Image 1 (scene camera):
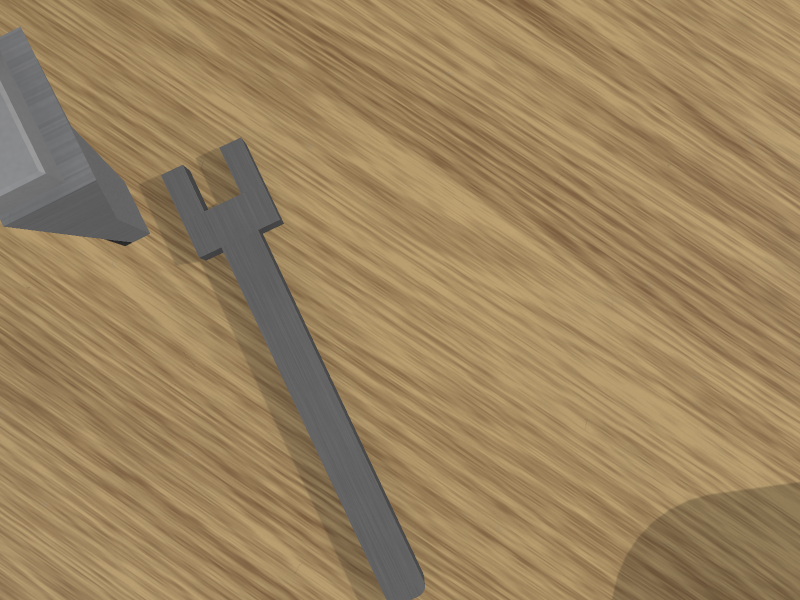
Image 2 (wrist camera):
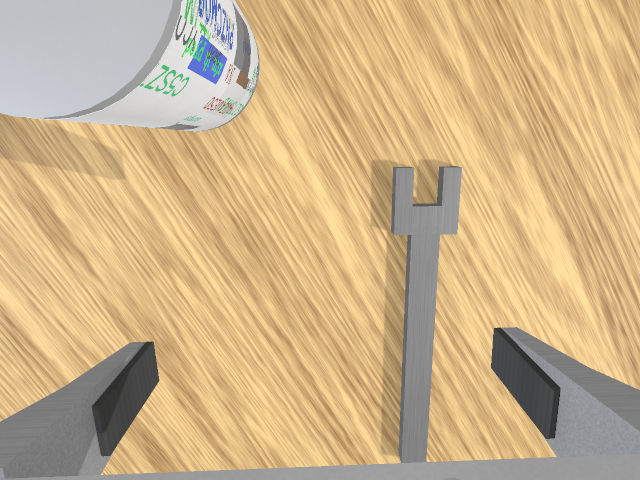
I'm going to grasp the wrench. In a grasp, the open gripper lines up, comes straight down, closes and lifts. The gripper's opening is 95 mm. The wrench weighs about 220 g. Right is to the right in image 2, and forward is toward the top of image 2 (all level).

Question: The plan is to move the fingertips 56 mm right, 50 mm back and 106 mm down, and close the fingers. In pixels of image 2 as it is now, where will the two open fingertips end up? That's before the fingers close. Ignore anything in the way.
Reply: [335, 340] and [502, 334]

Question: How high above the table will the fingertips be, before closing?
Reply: 5 mm

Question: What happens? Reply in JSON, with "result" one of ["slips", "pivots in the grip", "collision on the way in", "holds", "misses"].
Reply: {"result": "holds"}

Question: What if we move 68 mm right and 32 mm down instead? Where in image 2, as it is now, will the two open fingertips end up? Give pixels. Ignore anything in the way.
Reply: [378, 312] and [639, 302]

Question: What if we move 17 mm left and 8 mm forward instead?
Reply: [94, 335] and [435, 322]
